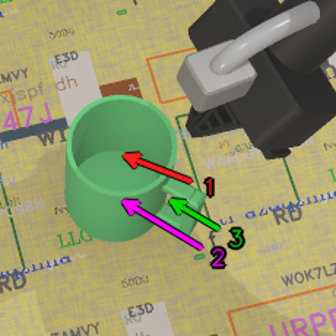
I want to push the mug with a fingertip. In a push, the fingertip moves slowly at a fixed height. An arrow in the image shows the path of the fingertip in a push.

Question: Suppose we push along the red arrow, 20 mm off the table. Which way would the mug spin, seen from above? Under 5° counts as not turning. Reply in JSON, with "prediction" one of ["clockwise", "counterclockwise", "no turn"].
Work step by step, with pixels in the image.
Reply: The push goes from (190, 181) to (126, 156).
In the image, it goes mostly left.
The center of mass is at (124, 178). Projected to the push's height, it's at (123, 189).
The push's line passes above the center of mass.
Pushing left, above the center of mass, turns it counterclockwise.
Answer: {"prediction": "counterclockwise"}
